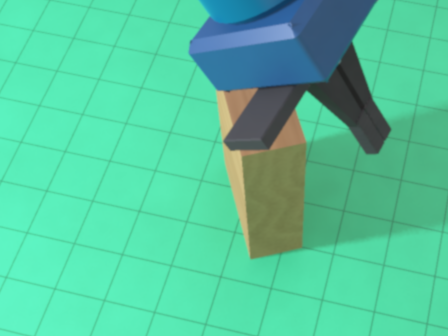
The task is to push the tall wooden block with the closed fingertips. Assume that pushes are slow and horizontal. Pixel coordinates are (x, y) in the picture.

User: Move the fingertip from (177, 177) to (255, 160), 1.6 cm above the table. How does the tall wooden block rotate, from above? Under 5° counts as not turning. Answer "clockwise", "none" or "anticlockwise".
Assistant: clockwise
